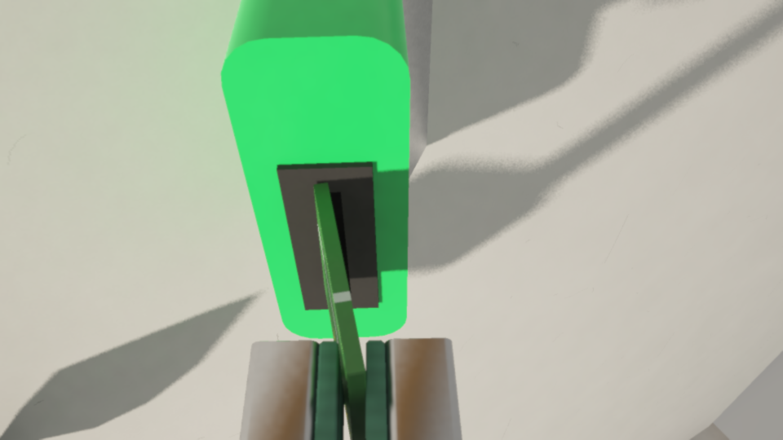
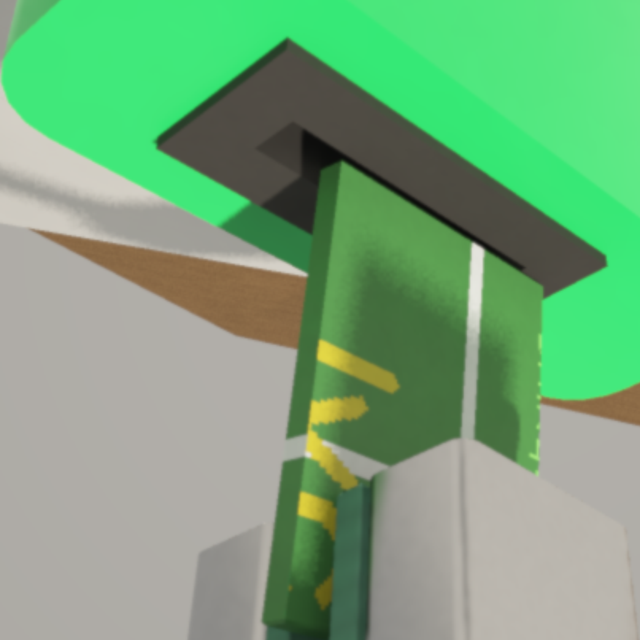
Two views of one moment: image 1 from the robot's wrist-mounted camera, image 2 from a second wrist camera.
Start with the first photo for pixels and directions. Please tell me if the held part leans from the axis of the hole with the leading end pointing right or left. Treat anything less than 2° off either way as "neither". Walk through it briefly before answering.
Leading end at [325, 237]
30 mm back along its center line: [356, 408]
If it were straight, that would be at [316, 415]
The difference has a component of 40.0 px right
At about 7.89 px/mm, that's 40.0 / 7.89 = 5.1 mm
Its rear end leans asin(5.1 / 30) = 10° that way, so its leading end points left
So: left
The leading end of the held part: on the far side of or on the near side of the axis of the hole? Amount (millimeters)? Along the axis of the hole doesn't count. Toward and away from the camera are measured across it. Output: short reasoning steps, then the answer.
The first photo: leading end at [325, 237], hole at [334, 247]
The second photo: leading end at [441, 230], hole at [401, 212]
Let g be the gap along the axis, d the offset away from the first photo's camera, and s the offset to the right in the first photo
s ≈ -1.5 mm
In the first photo it looks -1.6 mm out along the axis: 0.77 g + 0.64 d + 0.01 s = -1.6
In the second photo it looks 1.5 mm out along the axis: 0.79 g - 0.49 d + 0.36 s = 1.5
Solving: g = 0.6 mm, d = -3.2 mm
So: near side, 3.2 mm
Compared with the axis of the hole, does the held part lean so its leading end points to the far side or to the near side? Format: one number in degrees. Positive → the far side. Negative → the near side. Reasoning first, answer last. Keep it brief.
If it were straight, the held part would be seen about 49° from end-on
It's seen about 47° from end-on
Its rear end leans 49 - 47 = 2° to the near side, so its leading end points to the far side
So: +2
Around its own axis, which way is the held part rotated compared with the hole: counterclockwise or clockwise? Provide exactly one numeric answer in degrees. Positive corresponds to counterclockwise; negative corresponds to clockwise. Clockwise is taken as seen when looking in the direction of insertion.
-1
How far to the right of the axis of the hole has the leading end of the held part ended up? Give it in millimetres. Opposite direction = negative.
-1.5
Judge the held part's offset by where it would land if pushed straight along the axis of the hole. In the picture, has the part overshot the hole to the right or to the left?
It has overshot to the left.
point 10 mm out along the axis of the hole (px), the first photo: [332, 297]
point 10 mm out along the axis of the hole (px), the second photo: [405, 322]
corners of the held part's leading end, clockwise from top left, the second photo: [321, 167], [342, 158], [543, 284], [523, 290]
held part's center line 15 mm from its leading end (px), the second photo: [427, 411]
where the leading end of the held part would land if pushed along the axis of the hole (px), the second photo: [440, 224]
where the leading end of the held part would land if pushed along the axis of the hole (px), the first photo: [325, 234]
